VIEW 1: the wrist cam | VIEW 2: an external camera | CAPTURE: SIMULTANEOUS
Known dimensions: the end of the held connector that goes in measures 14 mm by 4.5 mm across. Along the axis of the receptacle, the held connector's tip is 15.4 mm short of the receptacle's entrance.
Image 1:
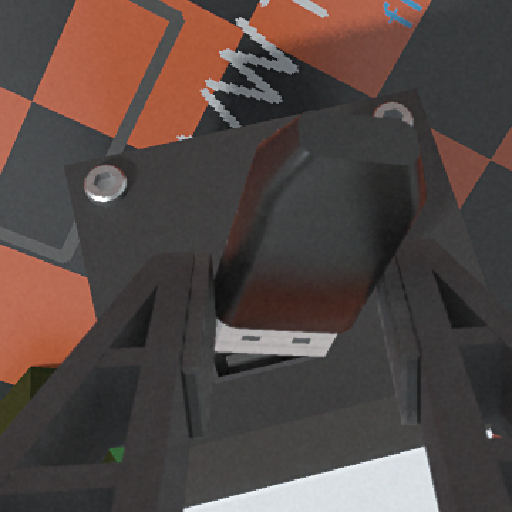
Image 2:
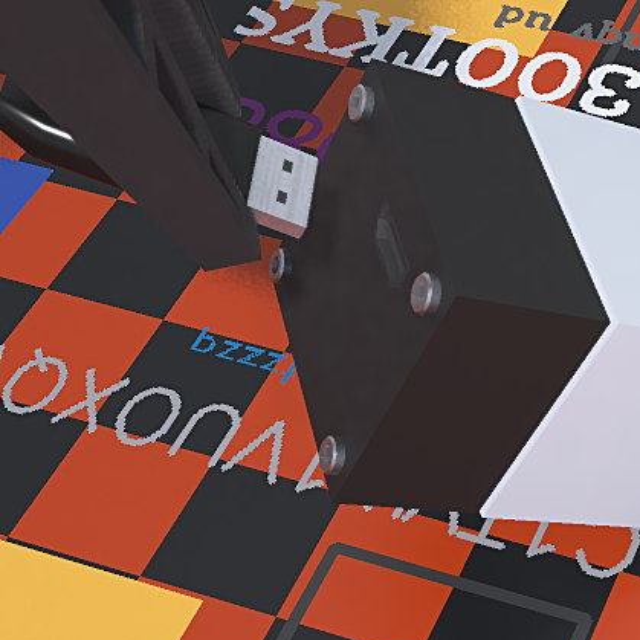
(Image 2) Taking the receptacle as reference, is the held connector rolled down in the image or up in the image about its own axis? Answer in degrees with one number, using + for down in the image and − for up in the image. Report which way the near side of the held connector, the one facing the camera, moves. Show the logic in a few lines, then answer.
Across its tip, its midline runs from (301, 237) to (313, 168)
Matched to the receptacle, that would run from (305, 231) to (310, 174)
So it's rolled about 11° down in the image
Answer: 11
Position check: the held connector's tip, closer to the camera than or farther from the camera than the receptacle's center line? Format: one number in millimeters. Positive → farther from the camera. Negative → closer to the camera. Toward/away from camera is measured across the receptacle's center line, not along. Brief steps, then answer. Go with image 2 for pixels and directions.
Image 2: tip at (308, 202), receptacle at (389, 247)
Image 1: tip at (268, 338), receptacle at (265, 348)
Let g be the gap along the axis, d the offset away from image 2's camera, and s the offset downward in image 2
s ≈ -4.3 mm
In image 2 it looks 12.5 mm out along the axis: 0.91 g + 0.42 d = 12.5
In image 1 it looks 0.5 mm across the axis (right is positive): 0.7 d - 0.71 s = 0.5
Solving: g = 15.4 mm, d = -3.6 mm
Answer: -3.6
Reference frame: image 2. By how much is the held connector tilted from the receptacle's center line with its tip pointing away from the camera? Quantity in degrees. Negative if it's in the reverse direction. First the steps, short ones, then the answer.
If it were straight, the held connector would be seen about 68° from end-on
It's seen about 80° from end-on
Its tail end leans 80 - 68 = 12° farther from the camera, so its tip points closer to the camera
Answer: -12
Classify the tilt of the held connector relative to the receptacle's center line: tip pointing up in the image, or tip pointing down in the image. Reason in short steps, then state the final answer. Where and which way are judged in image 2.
Tip at (308, 202)
30 mm back along its center line: (93, 119)
If it were straight, that would be at (91, 157)
The difference has a component of 39.1 px up in the image
At about 7.5 px/mm, that's 39.1 / 7.5 = 5.2 mm
Its tail end leans asin(5.2 / 30) = 10° that way, so its tip points down in the image
Answer: down
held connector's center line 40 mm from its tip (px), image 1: (355, 147)
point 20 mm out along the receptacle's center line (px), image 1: (256, 282)
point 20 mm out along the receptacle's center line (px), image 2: (263, 223)
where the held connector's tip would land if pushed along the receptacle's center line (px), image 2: (404, 221)
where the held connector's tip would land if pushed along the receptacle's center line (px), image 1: (274, 385)
